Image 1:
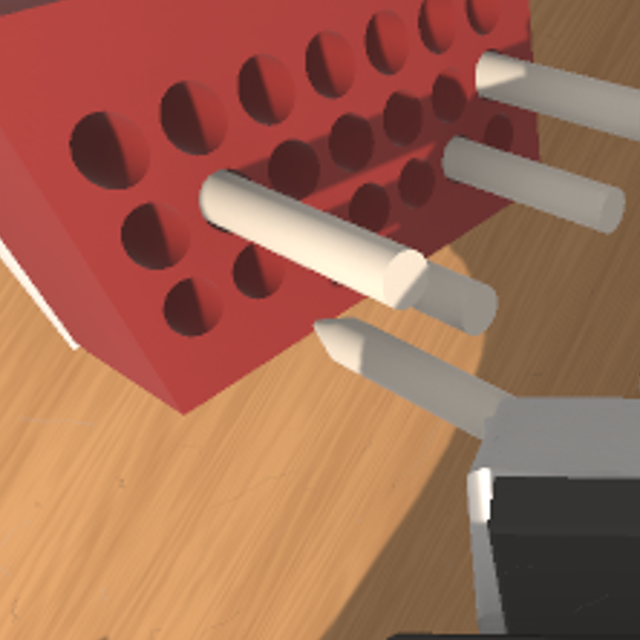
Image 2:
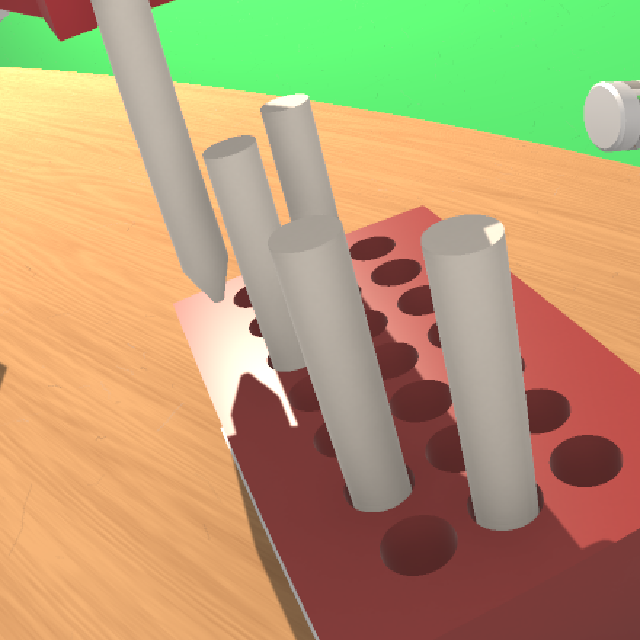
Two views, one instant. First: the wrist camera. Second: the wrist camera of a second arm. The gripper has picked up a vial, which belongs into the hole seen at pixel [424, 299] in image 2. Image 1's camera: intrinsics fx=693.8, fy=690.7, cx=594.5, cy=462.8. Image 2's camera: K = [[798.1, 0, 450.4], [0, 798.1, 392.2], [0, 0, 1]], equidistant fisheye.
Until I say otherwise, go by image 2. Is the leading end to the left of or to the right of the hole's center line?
Left

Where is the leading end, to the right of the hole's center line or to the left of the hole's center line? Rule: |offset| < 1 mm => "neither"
Left
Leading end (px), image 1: [318, 325]
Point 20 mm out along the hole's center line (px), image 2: [407, 217]
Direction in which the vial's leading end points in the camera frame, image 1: [-0.82, -0.42, 0.39]
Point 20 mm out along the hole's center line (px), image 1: [341, 115]
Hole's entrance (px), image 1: [267, 90]
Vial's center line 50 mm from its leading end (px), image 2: [143, 77]
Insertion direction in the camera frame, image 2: [0.15, 0.76, 0.63]
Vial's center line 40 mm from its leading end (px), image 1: [459, 398]
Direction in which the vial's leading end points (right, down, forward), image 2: [0.15, 0.76, 0.63]
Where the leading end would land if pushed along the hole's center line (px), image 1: [283, 307]

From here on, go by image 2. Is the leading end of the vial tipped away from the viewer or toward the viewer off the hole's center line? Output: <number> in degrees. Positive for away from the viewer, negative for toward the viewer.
0
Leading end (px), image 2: [218, 299]
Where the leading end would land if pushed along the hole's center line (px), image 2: [234, 342]
